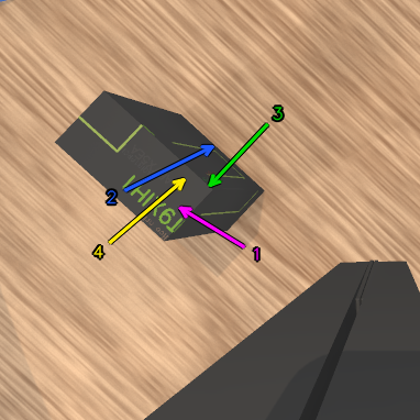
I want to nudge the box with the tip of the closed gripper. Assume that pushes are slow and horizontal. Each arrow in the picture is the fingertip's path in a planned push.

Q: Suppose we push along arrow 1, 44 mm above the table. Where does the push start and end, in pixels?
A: From (243, 246) to (180, 208)

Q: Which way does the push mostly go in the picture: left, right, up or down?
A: left

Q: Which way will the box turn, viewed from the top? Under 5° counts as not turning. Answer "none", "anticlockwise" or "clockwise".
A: clockwise
